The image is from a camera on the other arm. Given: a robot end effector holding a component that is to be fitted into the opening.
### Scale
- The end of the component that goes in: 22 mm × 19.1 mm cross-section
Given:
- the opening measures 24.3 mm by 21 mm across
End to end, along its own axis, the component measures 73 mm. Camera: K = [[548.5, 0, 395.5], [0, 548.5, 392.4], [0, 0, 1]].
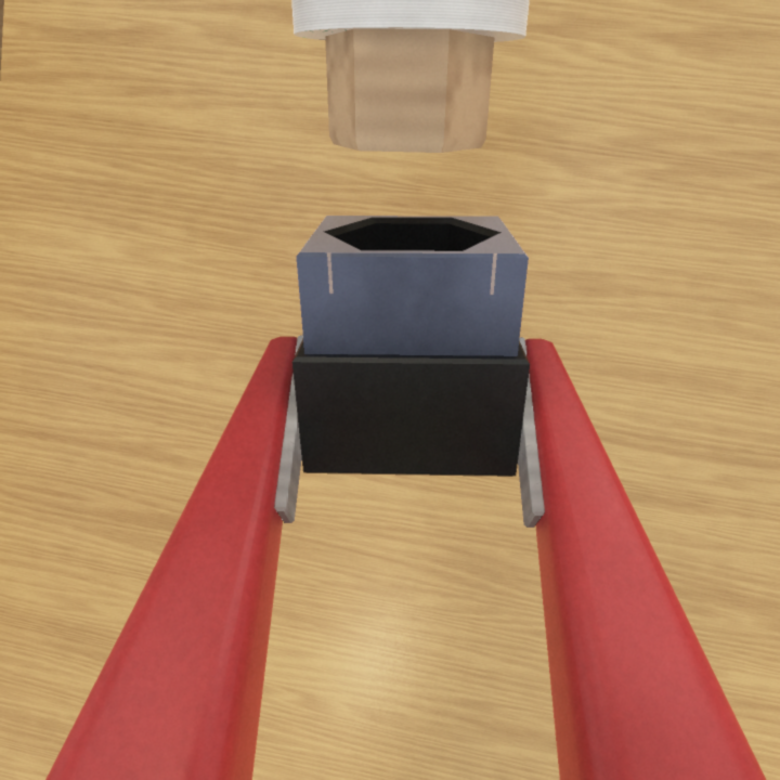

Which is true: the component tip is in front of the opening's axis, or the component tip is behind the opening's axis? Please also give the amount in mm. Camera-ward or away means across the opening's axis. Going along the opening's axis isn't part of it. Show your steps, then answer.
Tip at x=406, y=146, opening at x=412, y=231
Gap along the axis ≈ 11.3 mm
Pushed straight in, it lands at x=405, y=228
Its miss has a component of 3.5 px away from the viewer
Scale that way ≈ 1.42 px/mm
Offset = 3.5 / 1.42 = 2.5 mm
Answer: behind, 2.5 mm
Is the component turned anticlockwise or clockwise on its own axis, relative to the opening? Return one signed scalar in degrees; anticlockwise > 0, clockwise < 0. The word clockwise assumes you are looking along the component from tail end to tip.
-5
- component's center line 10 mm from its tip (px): x=408, y=63
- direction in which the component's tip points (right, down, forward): [-0.01, 0.88, 0.48]
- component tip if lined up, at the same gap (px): x=413, y=147
